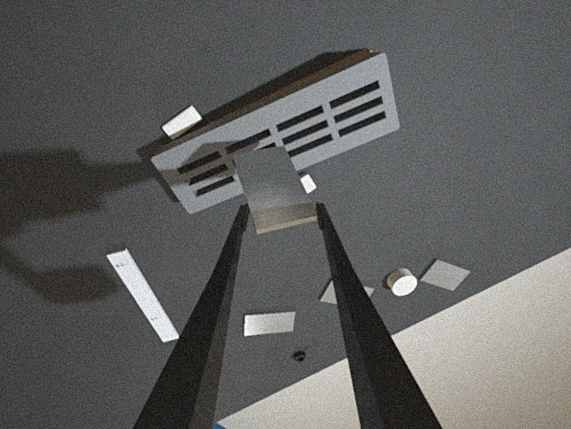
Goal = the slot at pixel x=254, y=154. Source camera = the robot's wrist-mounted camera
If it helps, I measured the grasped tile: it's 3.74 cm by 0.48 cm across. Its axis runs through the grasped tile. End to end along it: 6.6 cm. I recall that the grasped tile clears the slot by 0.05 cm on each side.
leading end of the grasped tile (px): [258, 152]
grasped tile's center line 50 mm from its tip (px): [279, 203]
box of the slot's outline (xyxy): [231, 142, 277, 166]
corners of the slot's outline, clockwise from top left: [231, 160], [274, 142], [277, 148], [234, 166]
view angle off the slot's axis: 20°
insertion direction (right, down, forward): [-0.07, -0.52, 0.85]
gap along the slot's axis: 28.4 mm
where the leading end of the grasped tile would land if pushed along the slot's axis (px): [259, 140]
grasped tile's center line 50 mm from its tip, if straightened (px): [257, 182]

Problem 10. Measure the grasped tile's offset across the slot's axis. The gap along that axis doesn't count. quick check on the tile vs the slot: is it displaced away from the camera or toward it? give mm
toward the camera, 12.1 mm

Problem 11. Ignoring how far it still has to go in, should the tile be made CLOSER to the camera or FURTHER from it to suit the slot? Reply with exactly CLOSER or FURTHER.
FURTHER

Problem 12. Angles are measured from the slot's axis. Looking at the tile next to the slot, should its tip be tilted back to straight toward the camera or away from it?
Its tip should be tilted back away from the camera.

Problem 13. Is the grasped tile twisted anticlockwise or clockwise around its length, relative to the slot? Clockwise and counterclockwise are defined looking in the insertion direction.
clockwise

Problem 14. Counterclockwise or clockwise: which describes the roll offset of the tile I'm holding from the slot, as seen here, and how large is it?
Clockwise, 21°.

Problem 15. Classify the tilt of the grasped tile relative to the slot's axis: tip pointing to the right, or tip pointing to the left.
left

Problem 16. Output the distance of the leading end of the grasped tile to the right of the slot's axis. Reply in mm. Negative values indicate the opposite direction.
3.4

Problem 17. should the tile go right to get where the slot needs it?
no
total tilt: 25°
